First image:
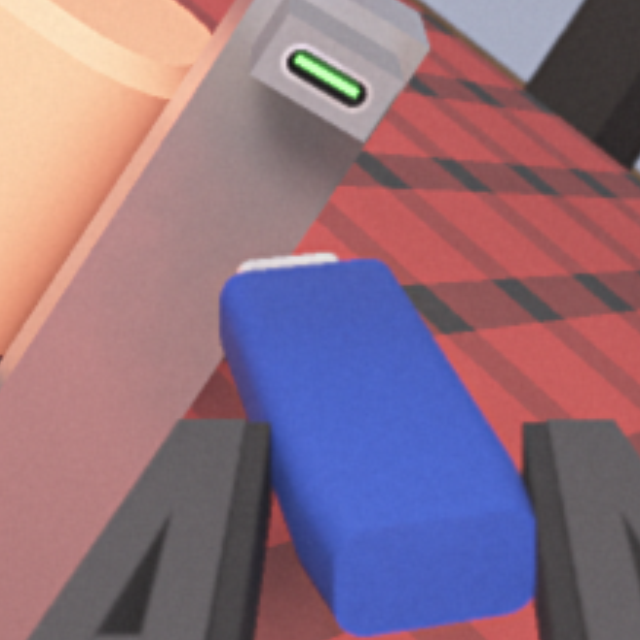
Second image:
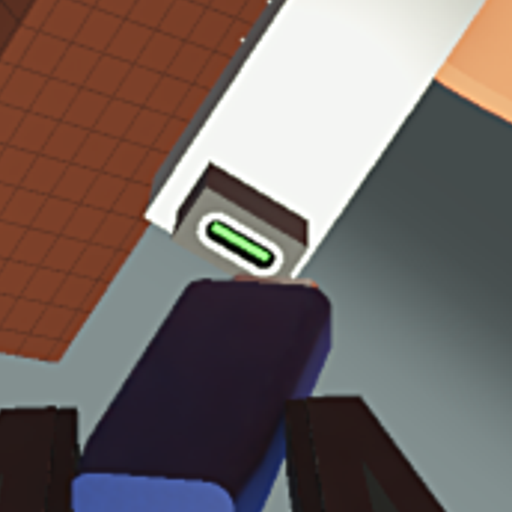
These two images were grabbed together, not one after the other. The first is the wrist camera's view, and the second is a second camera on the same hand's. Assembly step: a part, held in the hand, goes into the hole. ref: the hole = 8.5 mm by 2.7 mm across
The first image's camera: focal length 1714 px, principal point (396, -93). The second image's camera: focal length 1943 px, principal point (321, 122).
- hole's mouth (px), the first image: (327, 78)
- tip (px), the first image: (288, 270)
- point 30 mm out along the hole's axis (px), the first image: (337, 191)
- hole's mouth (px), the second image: (240, 244)
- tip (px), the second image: (273, 287)
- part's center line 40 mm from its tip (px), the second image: (160, 501)
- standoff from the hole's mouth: 29 mm
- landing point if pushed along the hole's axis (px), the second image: (276, 182)
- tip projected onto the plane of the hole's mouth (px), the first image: (286, 148)
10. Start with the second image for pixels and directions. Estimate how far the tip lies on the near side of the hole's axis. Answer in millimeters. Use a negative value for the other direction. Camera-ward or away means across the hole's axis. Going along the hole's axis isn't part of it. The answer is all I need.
7
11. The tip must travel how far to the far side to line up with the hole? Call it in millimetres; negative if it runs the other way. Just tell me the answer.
7
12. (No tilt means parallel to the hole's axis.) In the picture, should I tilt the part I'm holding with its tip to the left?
Yes
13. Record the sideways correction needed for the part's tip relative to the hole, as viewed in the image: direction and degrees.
Left, 11°
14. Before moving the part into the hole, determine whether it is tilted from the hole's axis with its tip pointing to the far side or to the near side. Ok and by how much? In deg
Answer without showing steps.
near side, 1°
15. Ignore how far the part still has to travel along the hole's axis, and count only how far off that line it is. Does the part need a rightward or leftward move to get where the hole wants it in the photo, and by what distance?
Leftward, 3 mm
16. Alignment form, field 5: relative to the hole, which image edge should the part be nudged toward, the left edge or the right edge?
Left edge
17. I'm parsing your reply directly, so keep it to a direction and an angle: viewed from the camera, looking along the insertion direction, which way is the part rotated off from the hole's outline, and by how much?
counterclockwise 33°
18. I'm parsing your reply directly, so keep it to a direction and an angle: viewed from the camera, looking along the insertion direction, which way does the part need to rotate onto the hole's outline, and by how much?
clockwise 33°
